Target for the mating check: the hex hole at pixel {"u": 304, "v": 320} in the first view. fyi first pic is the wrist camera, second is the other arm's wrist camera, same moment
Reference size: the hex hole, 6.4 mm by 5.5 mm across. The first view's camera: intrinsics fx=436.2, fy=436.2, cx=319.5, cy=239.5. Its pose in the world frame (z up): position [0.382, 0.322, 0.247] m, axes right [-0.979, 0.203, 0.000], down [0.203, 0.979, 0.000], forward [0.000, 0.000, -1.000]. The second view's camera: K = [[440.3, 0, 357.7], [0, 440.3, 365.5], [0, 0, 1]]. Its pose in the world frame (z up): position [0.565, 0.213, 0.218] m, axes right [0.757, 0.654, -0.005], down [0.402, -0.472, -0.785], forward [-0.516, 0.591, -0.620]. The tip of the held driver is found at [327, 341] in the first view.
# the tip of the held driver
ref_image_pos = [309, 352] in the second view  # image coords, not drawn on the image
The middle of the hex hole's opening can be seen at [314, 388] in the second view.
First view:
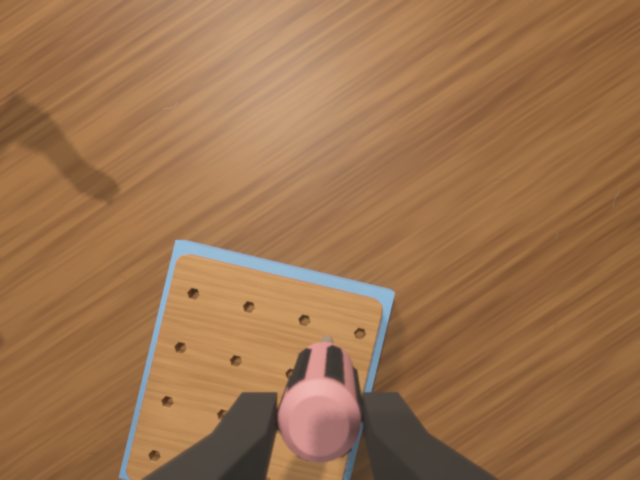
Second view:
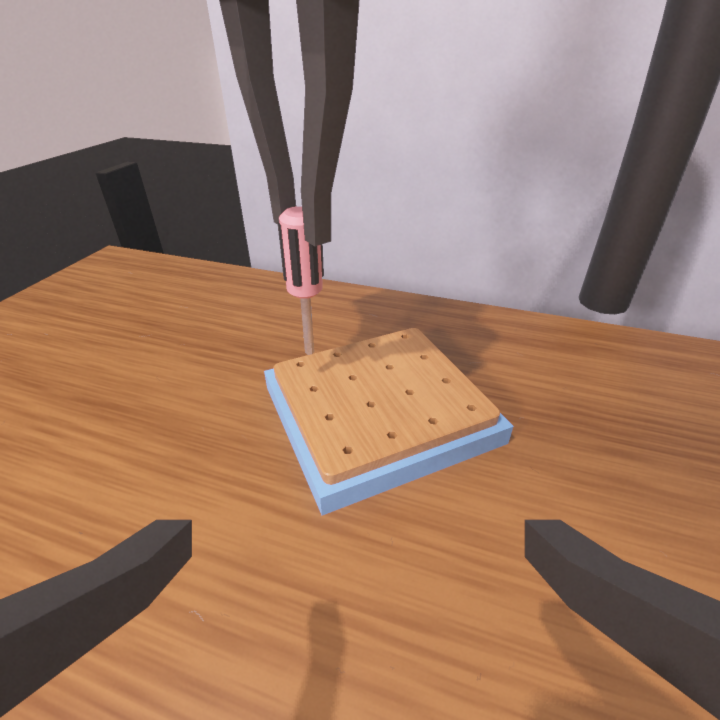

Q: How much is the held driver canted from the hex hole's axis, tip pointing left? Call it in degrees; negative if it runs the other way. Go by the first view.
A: -2
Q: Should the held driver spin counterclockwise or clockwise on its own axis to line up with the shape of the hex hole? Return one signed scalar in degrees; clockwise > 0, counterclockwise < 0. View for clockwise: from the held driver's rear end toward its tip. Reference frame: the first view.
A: +13
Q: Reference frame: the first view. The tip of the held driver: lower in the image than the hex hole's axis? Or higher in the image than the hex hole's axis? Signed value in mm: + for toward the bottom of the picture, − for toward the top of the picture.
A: +5.6
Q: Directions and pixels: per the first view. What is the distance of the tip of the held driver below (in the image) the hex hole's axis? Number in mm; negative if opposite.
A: +5.6
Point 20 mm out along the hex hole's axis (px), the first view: [302, 328]
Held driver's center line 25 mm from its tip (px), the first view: [325, 354]
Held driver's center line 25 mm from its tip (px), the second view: [307, 321]
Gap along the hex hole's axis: 20.7 mm
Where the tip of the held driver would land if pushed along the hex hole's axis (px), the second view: [311, 376]
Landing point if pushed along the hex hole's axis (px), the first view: [326, 331]
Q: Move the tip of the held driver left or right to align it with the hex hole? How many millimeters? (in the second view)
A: 0.7 mm right
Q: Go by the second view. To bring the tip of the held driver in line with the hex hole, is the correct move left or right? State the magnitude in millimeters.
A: 0.7 mm right
